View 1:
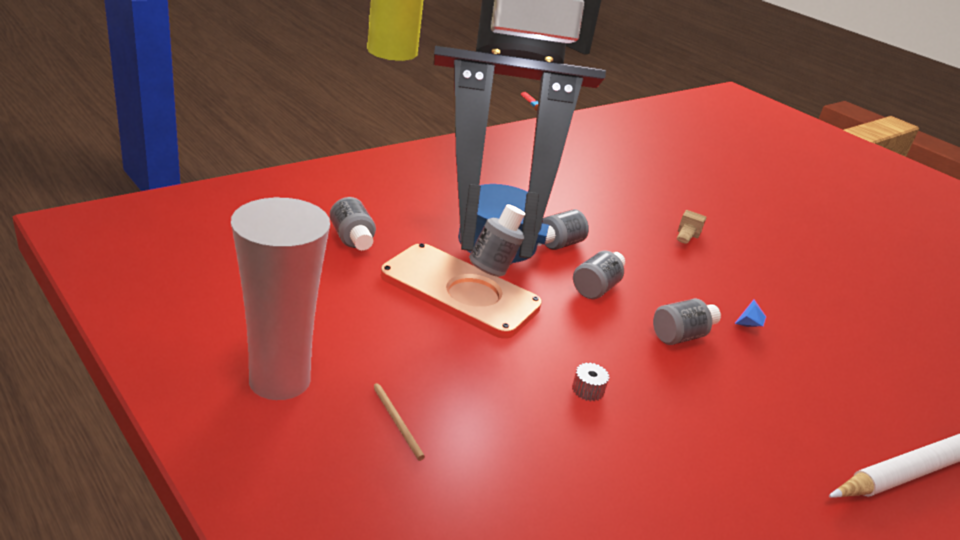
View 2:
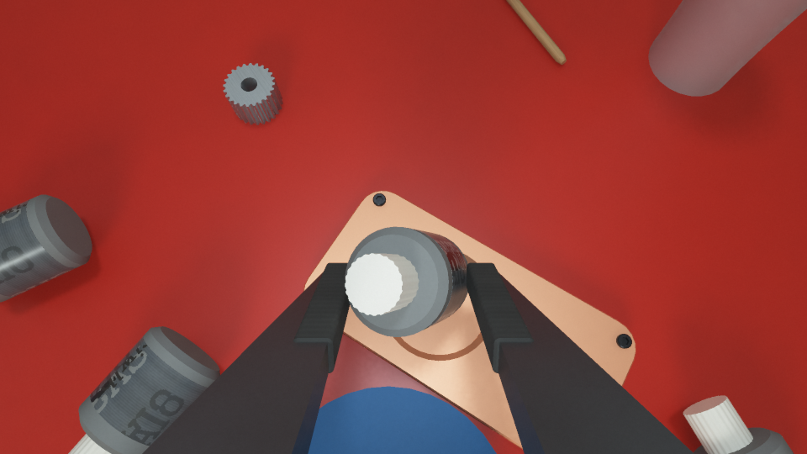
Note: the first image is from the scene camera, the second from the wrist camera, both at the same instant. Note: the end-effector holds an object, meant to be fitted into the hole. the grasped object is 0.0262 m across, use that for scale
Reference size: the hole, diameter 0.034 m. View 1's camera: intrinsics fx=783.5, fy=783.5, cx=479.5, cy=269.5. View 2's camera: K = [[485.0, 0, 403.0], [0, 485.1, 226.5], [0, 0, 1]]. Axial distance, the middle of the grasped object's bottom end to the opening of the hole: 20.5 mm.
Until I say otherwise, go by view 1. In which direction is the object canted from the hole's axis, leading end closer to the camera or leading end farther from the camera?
Closer
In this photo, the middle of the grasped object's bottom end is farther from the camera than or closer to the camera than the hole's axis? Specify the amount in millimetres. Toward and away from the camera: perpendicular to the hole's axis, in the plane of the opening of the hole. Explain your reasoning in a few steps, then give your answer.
Leading end at (485,268), hole at (474,289)
Gap along the axis ≈ 20.5 mm
Pushed straight in, it lands at (481,293)
Its miss has a component of 2.6 px closer to the camera
Scale that way ≈ 0.84 px/mm
Offset = 2.6 / 0.84 = 3.1 mm
Answer: Closer, 3.1 mm
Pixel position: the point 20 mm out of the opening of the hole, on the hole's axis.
(478,264)
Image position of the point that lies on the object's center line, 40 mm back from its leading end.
(513,214)
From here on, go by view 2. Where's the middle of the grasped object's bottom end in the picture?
(427,277)
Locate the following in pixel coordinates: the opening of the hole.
(438,301)
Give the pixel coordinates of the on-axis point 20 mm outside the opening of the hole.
(443,289)
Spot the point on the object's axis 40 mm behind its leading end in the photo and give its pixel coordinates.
(378,283)
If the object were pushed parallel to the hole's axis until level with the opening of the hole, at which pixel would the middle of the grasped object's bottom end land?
(424,291)
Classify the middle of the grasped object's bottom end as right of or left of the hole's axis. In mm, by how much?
Left, 4.7 mm
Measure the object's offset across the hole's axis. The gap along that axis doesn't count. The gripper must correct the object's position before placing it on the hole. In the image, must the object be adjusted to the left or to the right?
To the right
